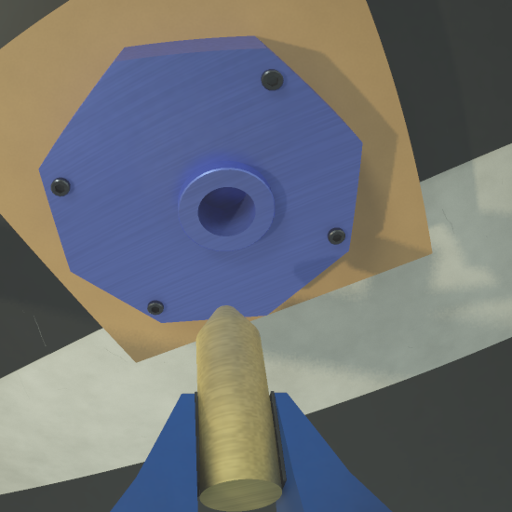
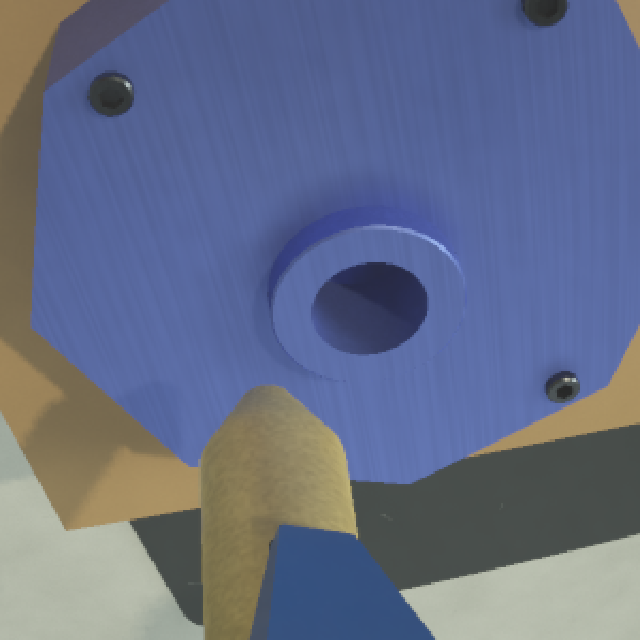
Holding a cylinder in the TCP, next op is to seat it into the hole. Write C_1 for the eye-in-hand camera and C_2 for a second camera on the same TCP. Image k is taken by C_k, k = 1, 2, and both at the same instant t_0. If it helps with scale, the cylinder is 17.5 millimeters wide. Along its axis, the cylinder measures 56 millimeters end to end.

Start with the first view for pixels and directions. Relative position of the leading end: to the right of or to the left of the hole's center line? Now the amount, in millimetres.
Left, 4 mm
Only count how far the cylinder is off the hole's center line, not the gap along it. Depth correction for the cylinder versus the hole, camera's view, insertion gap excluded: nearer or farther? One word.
nearer
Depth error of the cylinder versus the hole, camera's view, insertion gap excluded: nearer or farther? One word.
farther
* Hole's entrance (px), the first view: (226, 212)
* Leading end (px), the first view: (225, 314)
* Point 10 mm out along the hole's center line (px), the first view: (229, 230)
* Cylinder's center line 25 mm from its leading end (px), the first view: (232, 383)
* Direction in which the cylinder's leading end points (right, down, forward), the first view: [0.00, -0.71, 0.70]
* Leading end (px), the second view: (266, 404)
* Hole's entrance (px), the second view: (370, 310)
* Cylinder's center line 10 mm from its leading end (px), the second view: (272, 462)
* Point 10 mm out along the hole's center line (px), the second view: (380, 354)
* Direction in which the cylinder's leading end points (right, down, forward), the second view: [0.00, -0.71, 0.70]
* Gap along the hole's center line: 26 mm
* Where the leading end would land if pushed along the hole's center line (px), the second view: (253, 281)
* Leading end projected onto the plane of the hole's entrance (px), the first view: (220, 260)
